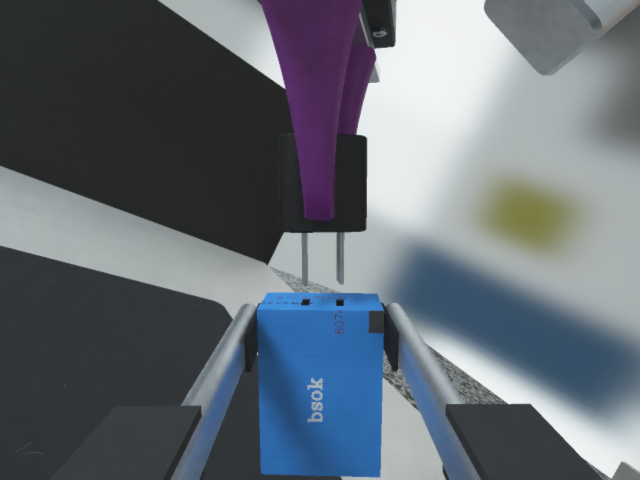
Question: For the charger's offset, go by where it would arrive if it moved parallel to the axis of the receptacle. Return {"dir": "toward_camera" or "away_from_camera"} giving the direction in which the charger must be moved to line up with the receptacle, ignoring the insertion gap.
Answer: {"dir": "away_from_camera"}

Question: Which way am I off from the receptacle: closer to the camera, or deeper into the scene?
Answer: Closer to the camera.

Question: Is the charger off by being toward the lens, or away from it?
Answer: Toward the lens, 5 mm.
